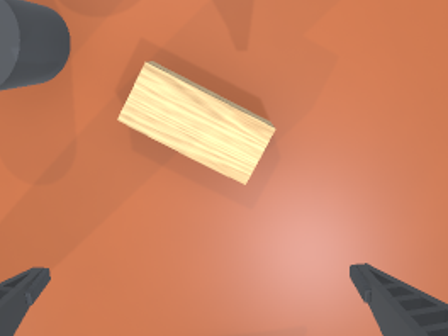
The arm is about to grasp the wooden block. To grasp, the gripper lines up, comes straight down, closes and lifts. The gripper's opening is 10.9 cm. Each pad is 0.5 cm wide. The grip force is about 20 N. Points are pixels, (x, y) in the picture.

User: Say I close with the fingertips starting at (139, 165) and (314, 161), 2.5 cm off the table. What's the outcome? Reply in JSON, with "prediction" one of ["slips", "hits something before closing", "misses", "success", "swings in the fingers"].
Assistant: {"prediction": "slips"}
